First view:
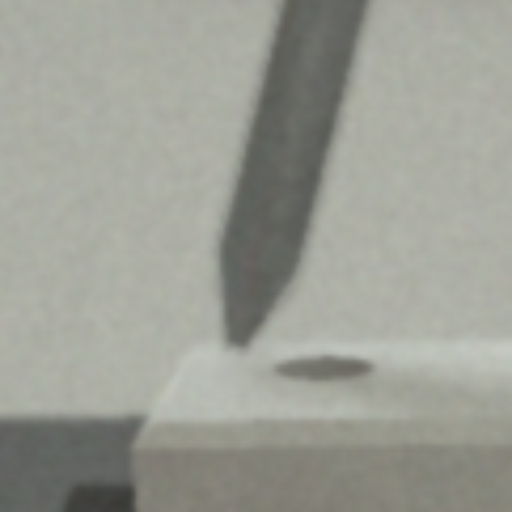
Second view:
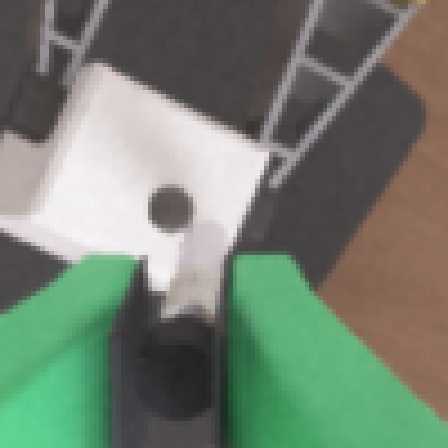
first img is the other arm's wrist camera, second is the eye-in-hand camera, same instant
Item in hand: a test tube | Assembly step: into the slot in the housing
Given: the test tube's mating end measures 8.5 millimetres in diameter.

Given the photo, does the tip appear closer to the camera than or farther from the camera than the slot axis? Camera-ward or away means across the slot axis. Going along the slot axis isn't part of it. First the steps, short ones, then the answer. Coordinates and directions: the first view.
The first view: tip at (234, 352), slot at (323, 367)
The second view: tip at (208, 233), slot at (170, 209)
Let g be the gap along the axis, d the offset away from the first view's camera, and s the offset to the right in the first view
s ≈ -8.1 mm
In the first view it looks 1.5 mm out along the axis: 0.97 g + 0.23 d + 0.01 s = 1.5
In the second view it looks 4.4 mm across the axis (down is positive): 0.95 d - 0.32 s = 4.4
Solving: g = 1.2 mm, d = 1.9 mm
Final answer: farther
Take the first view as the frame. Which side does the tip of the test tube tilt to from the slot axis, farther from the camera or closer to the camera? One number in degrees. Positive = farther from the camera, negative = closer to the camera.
-19
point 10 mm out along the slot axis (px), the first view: (320, 256)
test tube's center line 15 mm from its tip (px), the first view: (275, 193)
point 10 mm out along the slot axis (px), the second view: (188, 209)
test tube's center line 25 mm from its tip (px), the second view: (202, 264)
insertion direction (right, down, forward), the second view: [-0.39, 0.17, 0.90]
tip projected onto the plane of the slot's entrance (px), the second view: (206, 233)
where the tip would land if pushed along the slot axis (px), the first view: (234, 365)
